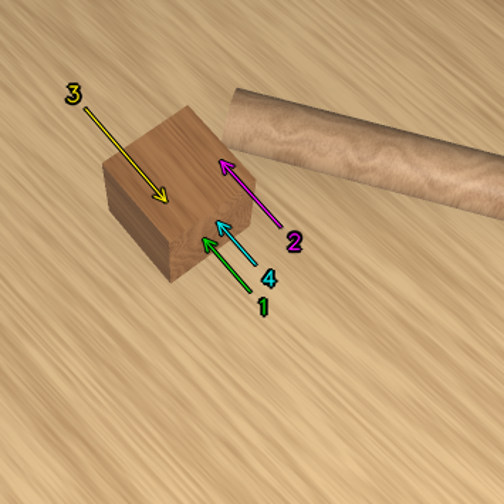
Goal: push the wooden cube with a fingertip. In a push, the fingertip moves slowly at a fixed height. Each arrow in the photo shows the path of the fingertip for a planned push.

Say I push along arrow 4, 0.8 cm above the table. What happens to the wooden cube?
It slides, and turns counterclockwise by about 25° (seen from above).
